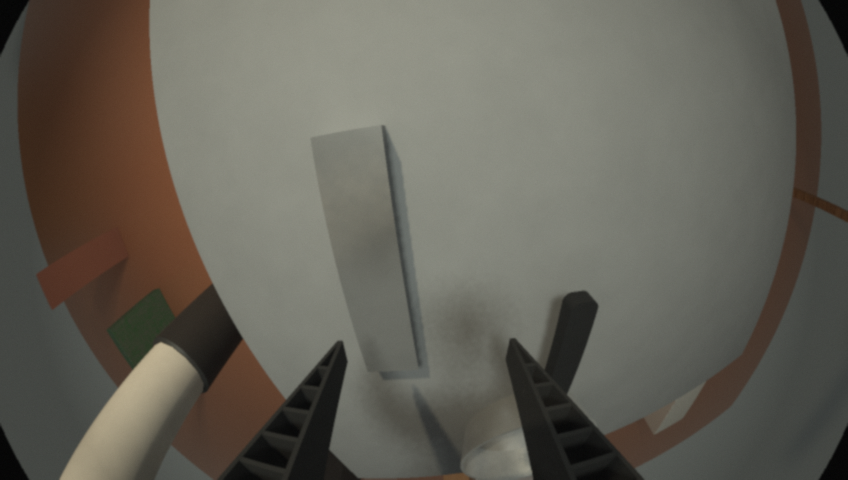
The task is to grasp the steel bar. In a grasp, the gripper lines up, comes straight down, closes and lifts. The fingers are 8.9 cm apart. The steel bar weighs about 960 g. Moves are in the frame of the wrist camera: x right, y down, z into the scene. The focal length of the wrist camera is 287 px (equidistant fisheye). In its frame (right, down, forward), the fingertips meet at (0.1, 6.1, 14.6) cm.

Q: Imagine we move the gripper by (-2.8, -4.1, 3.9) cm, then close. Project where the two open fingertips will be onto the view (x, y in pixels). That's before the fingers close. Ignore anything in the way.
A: (319, 270) and (451, 269)

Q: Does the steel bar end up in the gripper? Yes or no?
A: Yes

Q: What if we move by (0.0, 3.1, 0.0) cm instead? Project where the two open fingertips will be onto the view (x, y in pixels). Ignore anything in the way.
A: (349, 398) and (502, 396)

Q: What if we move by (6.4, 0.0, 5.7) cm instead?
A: (451, 324) and (563, 316)

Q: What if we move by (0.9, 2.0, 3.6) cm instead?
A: (373, 359) and (504, 356)

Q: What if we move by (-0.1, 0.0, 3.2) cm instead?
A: (357, 333) and (493, 331)

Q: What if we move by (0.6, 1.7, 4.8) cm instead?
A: (371, 349) and (495, 346)

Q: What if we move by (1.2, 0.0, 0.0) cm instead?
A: (365, 352) and (527, 347)

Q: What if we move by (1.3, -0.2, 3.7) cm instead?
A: (378, 329) and (511, 326)

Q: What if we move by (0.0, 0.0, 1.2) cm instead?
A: (350, 344) and (501, 342)
